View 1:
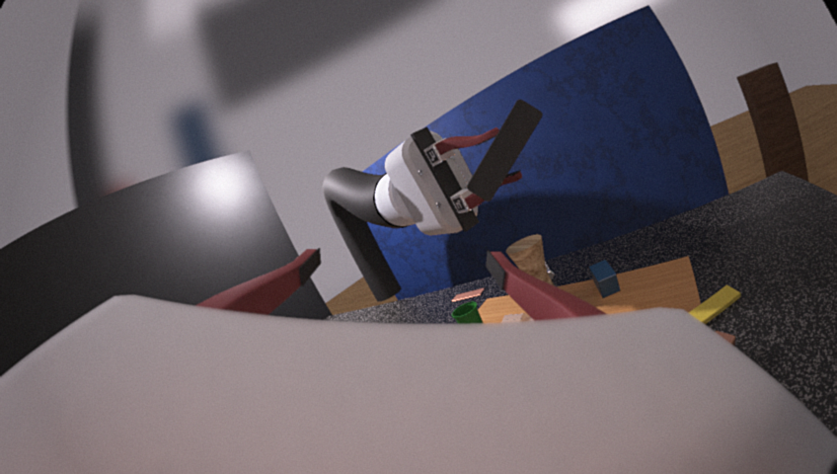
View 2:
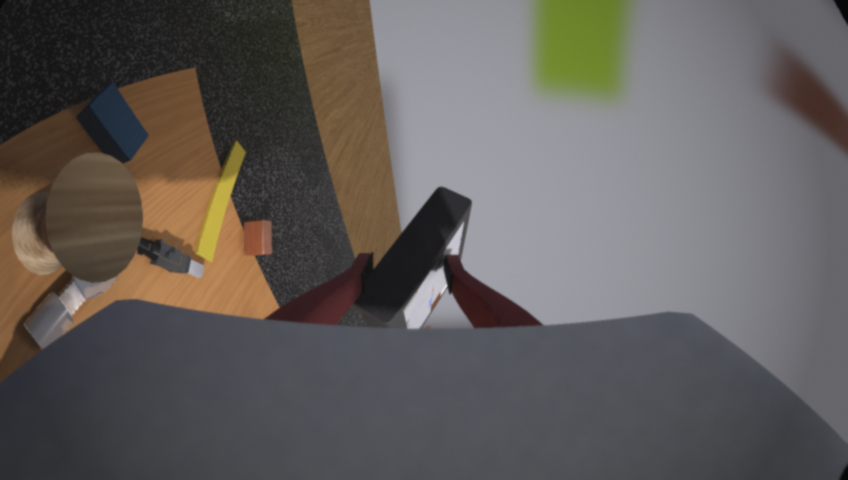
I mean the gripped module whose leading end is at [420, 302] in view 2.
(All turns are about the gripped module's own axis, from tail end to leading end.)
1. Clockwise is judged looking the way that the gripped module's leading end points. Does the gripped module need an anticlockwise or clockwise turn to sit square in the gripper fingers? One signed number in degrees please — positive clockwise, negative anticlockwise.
-31.8
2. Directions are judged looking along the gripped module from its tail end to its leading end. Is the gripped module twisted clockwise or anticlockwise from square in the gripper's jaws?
Clockwise
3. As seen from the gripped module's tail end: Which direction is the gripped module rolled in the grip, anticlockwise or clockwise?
Clockwise
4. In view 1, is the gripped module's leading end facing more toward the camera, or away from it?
Toward
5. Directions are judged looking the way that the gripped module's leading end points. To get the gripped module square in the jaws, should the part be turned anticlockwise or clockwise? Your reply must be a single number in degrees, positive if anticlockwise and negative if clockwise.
31.8
